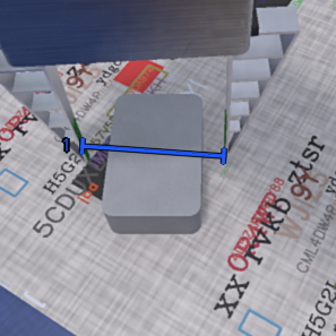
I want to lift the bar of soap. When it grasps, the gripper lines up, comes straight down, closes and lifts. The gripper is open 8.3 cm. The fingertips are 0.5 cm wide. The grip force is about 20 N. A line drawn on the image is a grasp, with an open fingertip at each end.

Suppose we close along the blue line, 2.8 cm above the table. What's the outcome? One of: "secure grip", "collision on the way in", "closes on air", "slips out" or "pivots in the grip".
closes on air
